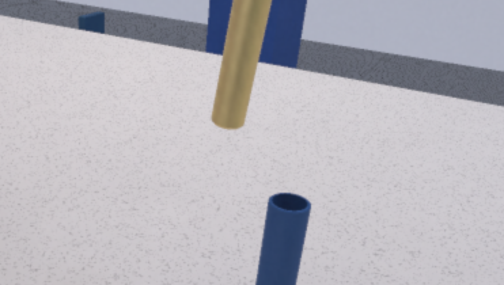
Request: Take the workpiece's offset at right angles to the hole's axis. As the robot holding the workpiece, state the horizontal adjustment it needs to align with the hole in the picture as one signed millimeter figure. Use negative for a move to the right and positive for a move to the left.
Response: -25 mm

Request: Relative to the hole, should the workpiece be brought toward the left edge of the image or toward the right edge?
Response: It should be brought toward the right edge.

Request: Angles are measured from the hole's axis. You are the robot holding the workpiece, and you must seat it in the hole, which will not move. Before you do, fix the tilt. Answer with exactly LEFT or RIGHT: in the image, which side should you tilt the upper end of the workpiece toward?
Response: LEFT

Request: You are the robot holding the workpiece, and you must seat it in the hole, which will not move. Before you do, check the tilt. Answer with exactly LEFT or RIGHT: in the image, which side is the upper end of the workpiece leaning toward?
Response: RIGHT

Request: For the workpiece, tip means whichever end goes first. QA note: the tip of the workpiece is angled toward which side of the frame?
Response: Left

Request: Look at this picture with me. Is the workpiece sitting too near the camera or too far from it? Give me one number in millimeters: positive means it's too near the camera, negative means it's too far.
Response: -9 mm

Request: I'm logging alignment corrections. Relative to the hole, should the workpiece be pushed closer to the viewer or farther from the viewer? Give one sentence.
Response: It should be pushed closer to the viewer.

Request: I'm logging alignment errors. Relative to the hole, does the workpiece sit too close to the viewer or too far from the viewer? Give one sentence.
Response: It sits too far from the viewer.
